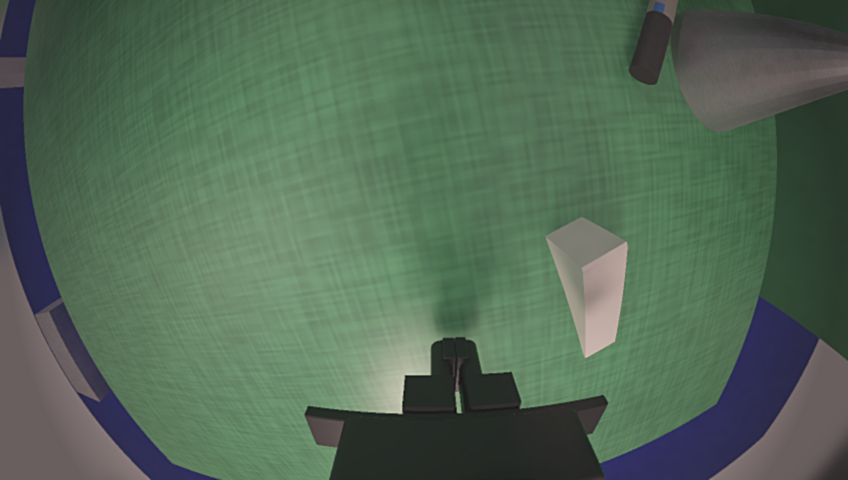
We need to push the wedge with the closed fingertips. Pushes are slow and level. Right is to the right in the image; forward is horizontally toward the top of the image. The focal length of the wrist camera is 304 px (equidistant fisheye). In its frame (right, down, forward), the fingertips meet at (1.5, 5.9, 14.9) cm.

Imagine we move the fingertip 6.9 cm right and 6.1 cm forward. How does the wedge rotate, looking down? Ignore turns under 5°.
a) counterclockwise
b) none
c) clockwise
c

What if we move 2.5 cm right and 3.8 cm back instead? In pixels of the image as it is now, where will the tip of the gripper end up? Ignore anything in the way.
(490, 401)
